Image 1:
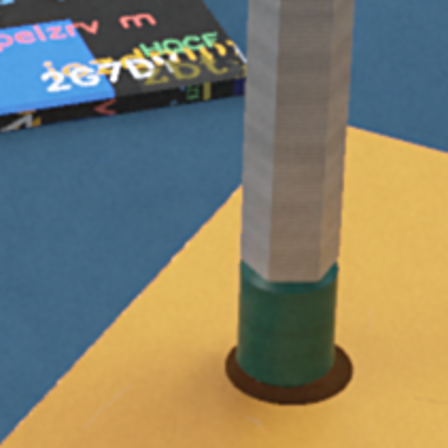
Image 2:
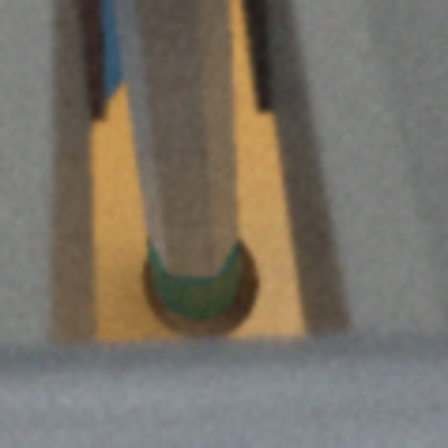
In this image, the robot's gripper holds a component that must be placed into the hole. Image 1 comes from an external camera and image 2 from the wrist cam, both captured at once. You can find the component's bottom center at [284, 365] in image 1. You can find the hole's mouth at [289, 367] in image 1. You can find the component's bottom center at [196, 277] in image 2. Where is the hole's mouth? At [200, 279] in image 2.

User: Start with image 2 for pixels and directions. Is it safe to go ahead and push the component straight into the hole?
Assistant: Yes. It's lined up and straight, so guide it straight in.
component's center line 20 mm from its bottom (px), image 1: [293, 180]
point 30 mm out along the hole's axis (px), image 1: [303, 83]
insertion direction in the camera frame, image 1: [-0.03, 0.83, 0.56]
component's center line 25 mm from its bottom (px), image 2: [187, 181]
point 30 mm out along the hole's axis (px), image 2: [190, 162]
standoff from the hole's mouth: 0.2 mm
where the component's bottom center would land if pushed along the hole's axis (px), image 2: [196, 278]
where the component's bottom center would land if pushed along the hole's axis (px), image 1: [284, 367]

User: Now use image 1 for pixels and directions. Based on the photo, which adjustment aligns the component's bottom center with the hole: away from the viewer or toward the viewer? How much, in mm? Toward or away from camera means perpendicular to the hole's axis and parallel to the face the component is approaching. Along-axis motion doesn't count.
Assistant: 0.0 mm
